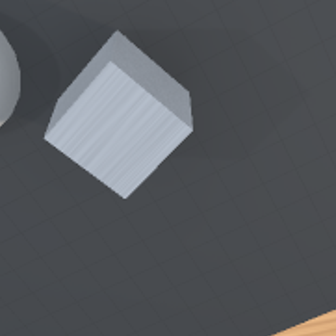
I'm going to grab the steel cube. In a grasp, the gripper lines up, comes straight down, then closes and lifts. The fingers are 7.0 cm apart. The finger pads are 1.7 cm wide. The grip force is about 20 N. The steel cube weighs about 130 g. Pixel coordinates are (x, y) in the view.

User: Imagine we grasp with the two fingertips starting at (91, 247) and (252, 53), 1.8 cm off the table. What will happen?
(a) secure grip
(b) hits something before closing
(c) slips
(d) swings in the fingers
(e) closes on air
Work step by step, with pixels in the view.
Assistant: Way in: clear.
The fingers overlap it by 0.8 cm from their tips.
Width at the pads: 2.5 cm
Once gripped, the pads press on it head-on.
Weight: about 130 g
Center of mass: (121, 113), 1.1 cm horizontally from the middle of where it's gripped
The pads can hold that.
Answer: a
